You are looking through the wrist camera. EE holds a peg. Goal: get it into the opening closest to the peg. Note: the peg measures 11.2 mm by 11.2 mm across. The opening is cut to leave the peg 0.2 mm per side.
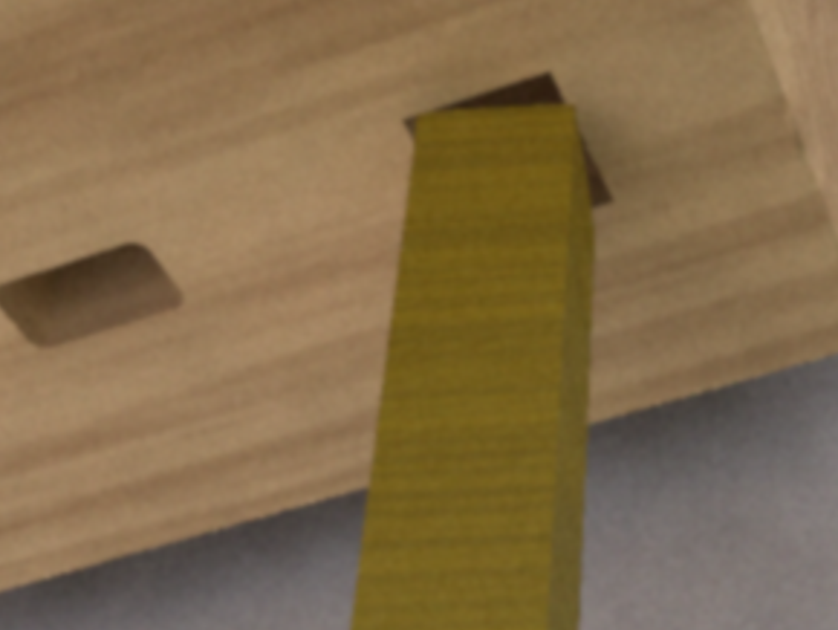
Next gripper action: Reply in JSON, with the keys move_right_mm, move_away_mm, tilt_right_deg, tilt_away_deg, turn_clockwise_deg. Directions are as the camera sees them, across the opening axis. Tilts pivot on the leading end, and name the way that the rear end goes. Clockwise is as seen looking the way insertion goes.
{"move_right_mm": 0.0, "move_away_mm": -0.2, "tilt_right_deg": 0, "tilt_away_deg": -1, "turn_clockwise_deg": -16}
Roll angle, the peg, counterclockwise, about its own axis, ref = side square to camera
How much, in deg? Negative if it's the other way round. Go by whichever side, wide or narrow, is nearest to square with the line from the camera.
14
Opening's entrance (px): (510, 161)
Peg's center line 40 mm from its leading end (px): (475, 584)
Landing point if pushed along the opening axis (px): (510, 164)
